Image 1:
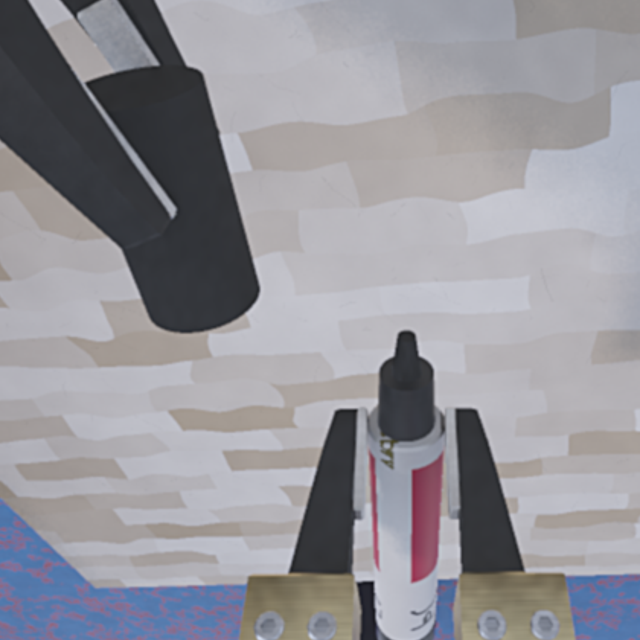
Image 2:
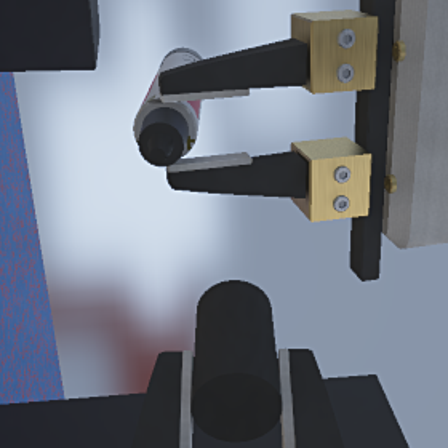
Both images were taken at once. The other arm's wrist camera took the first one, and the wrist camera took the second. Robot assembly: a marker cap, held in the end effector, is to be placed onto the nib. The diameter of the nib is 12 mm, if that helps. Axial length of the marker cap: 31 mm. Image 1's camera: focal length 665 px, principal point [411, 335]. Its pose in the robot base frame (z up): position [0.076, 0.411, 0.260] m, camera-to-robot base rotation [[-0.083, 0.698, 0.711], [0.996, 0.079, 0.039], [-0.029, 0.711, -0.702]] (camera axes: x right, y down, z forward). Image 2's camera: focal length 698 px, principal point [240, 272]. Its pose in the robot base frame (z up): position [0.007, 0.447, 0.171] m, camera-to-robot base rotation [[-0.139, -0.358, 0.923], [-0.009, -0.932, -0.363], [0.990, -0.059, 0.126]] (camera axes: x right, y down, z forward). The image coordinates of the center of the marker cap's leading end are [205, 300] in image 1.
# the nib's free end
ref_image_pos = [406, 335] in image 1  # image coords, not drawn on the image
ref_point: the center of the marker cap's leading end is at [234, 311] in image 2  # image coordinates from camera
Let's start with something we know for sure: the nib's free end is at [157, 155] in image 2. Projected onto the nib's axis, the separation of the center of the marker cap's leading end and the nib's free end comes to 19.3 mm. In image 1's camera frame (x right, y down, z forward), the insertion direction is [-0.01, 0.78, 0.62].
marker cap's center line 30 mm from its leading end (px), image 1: [137, 96]
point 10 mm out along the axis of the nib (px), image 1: [406, 291]
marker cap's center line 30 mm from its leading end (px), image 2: [236, 404]
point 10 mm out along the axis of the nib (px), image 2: [153, 169]
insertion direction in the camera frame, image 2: [-0.02, -0.44, 0.90]
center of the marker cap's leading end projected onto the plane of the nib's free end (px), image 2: [233, 272]
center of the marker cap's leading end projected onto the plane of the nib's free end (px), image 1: [227, 395]
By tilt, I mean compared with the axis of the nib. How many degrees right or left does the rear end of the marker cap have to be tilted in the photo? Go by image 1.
5° right.
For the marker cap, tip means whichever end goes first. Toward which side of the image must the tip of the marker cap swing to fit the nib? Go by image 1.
Left
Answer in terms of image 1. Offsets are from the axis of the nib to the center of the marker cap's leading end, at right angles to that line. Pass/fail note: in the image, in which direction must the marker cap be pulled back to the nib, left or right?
Right
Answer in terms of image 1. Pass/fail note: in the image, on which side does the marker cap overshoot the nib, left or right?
Left
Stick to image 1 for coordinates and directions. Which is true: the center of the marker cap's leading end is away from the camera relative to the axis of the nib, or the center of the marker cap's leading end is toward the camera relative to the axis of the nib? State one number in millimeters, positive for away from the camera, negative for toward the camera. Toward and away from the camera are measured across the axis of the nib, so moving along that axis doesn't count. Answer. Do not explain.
-11
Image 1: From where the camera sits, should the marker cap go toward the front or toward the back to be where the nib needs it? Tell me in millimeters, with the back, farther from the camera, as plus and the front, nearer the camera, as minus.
+11 mm
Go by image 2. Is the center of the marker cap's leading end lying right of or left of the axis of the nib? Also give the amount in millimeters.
right, 20 mm
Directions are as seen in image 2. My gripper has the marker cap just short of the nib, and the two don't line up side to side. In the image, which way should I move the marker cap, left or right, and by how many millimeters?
Left, 20 mm
